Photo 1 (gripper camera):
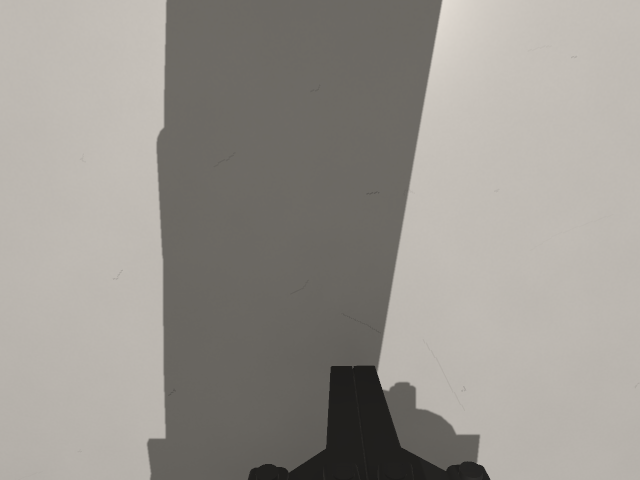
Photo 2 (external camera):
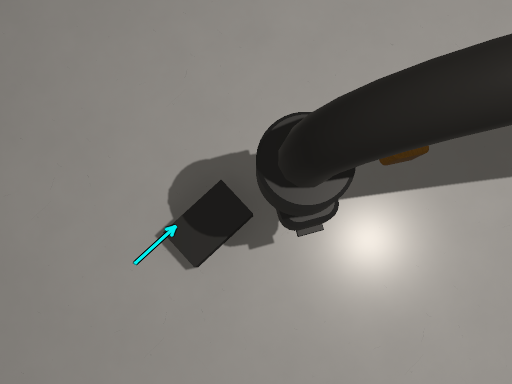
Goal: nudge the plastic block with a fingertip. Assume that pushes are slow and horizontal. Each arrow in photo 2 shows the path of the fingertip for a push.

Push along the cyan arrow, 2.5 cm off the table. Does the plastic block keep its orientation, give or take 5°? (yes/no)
no
